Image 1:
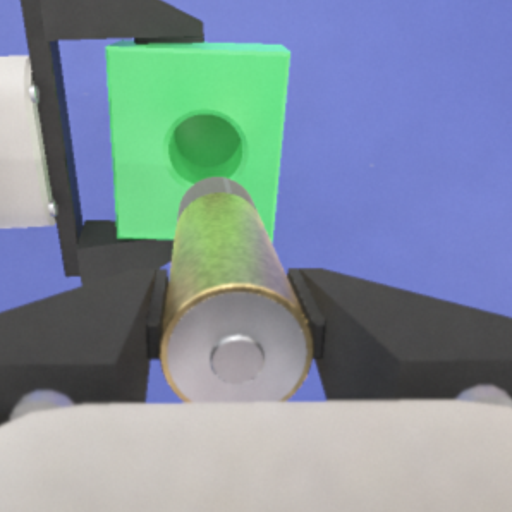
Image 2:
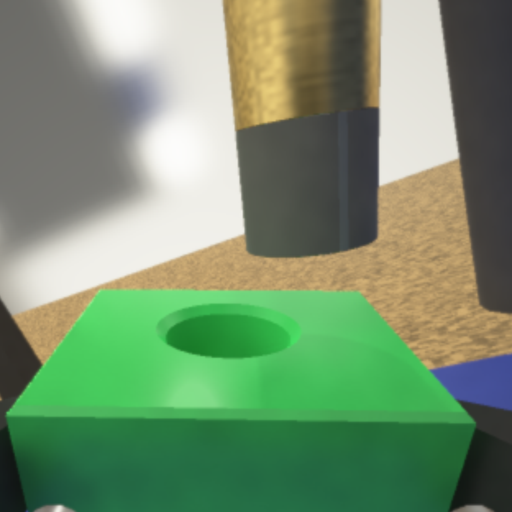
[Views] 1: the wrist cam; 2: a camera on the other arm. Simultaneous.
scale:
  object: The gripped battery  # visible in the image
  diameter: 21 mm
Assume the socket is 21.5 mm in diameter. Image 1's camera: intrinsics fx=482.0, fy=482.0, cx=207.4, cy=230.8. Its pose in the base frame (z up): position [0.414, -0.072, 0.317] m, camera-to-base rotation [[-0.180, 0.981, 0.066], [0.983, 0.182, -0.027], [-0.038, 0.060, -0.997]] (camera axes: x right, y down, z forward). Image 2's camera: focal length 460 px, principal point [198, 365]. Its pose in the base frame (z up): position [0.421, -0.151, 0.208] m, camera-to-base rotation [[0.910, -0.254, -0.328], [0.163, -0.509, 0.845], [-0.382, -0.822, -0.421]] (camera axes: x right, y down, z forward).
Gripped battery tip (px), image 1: [216, 214]
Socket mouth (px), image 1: [205, 152]
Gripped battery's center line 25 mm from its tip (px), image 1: [221, 245]
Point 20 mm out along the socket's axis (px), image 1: [202, 175]
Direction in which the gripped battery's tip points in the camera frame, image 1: [-0.02, -0.31, 0.95]
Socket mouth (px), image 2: [228, 327]
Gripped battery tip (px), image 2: [309, 244]
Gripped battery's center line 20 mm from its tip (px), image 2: [304, 108]
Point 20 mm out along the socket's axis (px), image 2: [231, 205]
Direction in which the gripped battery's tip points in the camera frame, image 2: [0.14, 0.91, 0.40]
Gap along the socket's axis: 13.2 mm
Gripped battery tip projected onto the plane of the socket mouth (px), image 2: [302, 319]
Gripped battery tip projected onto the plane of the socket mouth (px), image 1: [217, 196]

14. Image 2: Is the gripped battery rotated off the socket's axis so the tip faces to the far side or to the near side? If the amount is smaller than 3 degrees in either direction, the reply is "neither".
neither

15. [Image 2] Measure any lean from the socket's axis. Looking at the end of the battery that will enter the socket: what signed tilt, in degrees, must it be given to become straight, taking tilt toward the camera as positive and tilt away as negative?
-2°

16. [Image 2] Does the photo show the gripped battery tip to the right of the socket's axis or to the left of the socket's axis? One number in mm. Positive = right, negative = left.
12.8

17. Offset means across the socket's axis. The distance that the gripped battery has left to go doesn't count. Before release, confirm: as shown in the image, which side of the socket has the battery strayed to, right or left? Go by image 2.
Right

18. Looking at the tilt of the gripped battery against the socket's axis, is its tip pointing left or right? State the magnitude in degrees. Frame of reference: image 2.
Right, 8 degrees

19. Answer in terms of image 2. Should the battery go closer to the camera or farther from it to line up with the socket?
Closer

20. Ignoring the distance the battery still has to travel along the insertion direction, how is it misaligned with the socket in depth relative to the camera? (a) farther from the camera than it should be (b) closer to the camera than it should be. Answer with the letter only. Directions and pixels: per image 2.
a

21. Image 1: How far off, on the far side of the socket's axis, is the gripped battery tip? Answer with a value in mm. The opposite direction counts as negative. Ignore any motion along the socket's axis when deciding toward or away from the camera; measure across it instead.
13.1

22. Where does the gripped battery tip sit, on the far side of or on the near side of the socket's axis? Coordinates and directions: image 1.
Far side
